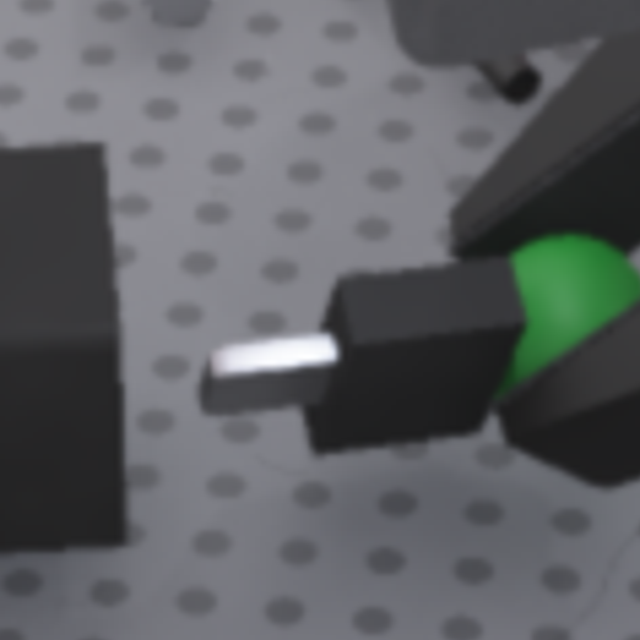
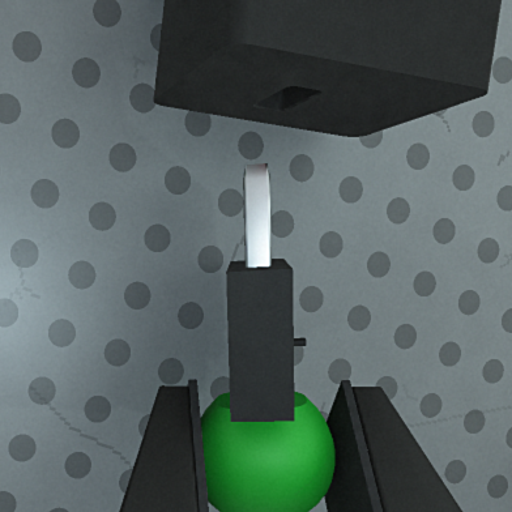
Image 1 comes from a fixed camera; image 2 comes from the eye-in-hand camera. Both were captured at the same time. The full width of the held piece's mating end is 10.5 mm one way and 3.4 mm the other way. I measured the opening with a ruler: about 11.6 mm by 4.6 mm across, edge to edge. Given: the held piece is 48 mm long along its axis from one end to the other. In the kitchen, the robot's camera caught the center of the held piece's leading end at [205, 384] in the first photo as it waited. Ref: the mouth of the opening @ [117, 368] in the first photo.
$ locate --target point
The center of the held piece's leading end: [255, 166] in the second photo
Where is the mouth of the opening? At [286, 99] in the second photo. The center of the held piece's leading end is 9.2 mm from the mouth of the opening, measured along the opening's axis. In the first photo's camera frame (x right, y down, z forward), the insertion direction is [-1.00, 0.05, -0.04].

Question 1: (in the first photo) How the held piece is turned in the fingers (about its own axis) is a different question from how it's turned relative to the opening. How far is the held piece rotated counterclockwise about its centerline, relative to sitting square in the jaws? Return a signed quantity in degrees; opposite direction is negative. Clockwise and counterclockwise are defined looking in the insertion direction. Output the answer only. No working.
10

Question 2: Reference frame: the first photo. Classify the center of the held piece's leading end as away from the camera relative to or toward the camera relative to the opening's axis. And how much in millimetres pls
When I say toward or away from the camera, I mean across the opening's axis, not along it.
toward, 2 mm

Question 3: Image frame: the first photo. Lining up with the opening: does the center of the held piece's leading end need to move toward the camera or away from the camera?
away

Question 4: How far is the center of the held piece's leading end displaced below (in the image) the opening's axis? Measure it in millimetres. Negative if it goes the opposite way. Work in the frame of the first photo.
2

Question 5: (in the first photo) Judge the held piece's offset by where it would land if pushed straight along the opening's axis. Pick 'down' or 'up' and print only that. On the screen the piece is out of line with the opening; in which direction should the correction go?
up

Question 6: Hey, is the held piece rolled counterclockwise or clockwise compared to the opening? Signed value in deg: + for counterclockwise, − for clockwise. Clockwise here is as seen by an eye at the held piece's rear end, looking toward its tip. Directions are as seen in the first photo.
24

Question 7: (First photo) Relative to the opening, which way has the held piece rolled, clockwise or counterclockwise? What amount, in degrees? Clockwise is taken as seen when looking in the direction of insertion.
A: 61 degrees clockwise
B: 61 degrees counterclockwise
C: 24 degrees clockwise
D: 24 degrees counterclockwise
D

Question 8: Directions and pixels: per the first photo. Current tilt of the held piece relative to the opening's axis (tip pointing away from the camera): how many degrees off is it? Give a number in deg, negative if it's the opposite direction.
-10

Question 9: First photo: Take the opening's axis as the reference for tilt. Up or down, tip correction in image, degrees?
Up 4°

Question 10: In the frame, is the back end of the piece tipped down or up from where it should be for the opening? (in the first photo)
up
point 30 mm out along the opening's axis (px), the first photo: [397, 353]
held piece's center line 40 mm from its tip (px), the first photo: [563, 338]
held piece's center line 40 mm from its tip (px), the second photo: [261, 451]
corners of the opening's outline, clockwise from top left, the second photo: [252, 106], [291, 85], [323, 91], [281, 111]
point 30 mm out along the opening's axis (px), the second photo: [258, 322]
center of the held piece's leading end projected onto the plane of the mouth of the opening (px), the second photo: [264, 96]
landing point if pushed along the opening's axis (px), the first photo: [119, 388]

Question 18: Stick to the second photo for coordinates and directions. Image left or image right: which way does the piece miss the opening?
Image left

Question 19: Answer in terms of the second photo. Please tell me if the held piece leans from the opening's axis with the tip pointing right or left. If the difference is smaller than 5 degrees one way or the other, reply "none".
left

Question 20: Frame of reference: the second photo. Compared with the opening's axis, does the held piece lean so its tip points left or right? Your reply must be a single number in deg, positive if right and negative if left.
-8
